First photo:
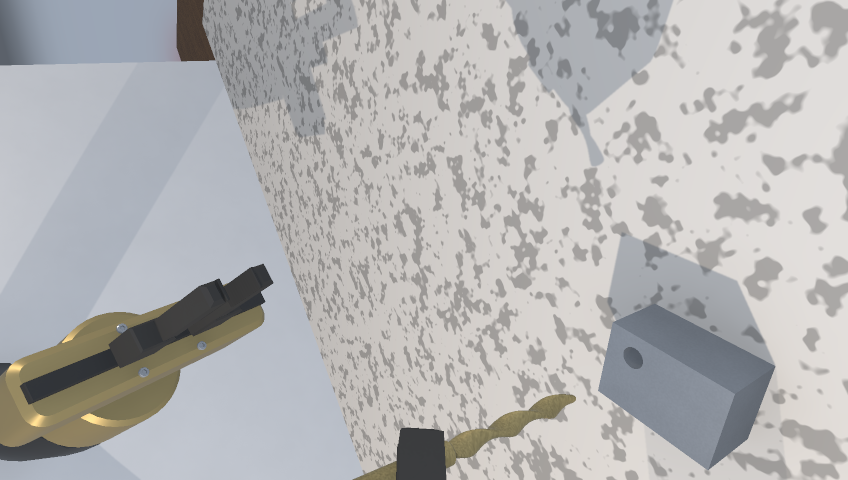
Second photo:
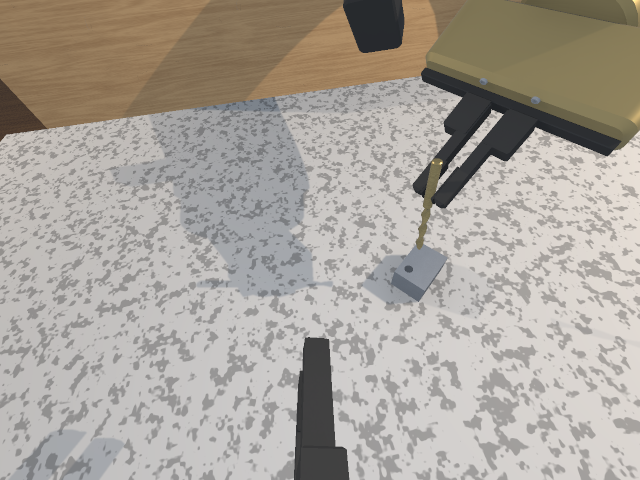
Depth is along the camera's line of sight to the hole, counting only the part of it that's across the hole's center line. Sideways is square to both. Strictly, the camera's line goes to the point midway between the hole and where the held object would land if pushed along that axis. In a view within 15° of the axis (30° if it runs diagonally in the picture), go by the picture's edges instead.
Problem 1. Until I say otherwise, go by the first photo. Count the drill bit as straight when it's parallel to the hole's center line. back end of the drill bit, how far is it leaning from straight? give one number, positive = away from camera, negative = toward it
-5°

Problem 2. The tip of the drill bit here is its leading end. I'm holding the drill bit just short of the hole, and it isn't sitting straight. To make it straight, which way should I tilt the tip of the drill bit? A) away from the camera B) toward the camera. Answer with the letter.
B

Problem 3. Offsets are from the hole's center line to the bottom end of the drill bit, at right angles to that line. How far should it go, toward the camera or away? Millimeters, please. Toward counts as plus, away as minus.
-1.0 mm

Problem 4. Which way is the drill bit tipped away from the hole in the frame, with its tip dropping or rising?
dropping

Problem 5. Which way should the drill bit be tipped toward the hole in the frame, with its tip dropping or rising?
rising

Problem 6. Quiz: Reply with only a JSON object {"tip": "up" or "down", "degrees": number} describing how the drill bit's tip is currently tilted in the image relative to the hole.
{"tip": "down", "degrees": 2}

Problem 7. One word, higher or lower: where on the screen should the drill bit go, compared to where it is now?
higher

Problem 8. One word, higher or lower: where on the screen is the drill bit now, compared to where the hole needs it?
lower

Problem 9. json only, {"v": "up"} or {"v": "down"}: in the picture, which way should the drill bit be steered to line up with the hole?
{"v": "up"}
